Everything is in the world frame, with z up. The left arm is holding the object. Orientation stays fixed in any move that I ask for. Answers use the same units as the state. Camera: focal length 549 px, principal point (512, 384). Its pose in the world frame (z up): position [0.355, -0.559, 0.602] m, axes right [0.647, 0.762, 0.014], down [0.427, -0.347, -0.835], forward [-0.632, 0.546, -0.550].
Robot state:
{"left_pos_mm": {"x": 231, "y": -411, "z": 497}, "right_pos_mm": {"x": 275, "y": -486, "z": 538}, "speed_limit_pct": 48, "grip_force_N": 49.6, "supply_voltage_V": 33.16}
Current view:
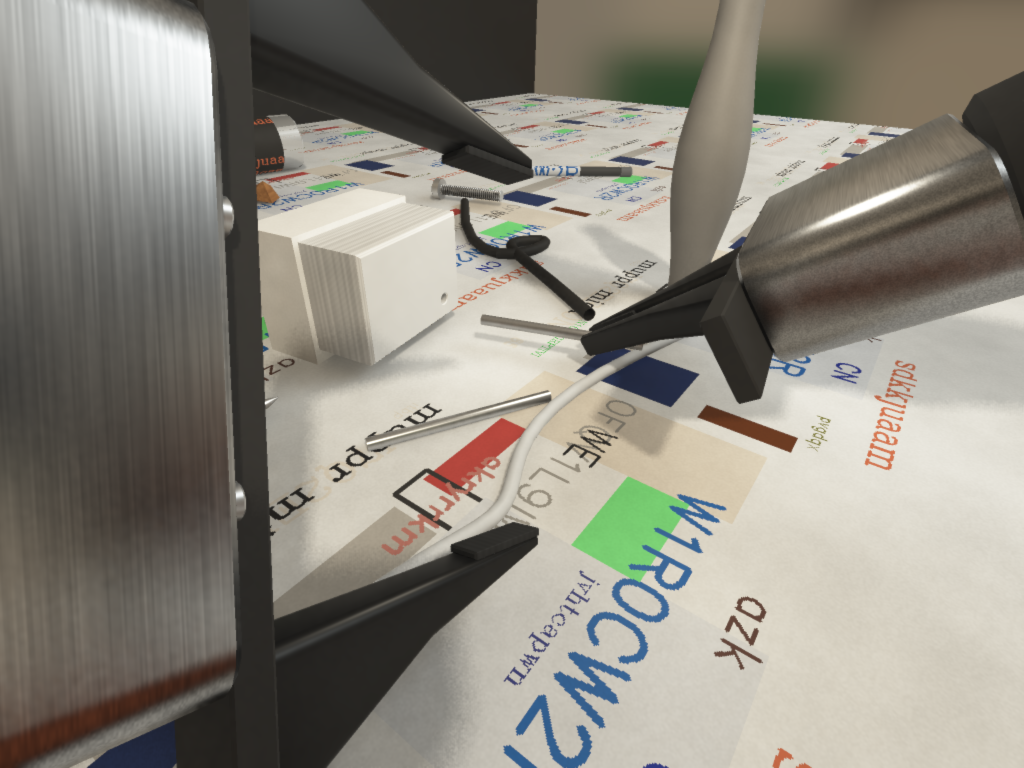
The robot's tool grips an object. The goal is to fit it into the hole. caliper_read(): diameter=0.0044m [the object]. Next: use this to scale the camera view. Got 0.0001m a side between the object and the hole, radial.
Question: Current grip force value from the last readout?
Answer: 49.6 N
